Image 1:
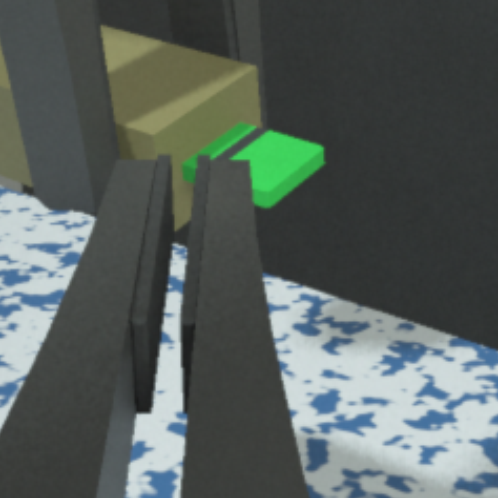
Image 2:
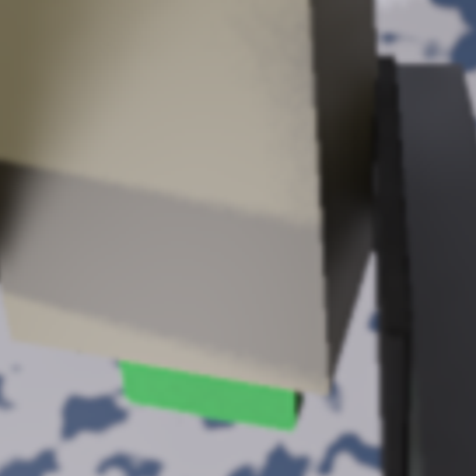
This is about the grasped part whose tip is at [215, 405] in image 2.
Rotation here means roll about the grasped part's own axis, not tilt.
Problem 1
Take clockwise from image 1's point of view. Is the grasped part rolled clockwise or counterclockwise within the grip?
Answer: Counterclockwise
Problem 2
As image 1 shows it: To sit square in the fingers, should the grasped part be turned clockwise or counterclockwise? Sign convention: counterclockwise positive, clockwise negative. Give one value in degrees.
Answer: -14
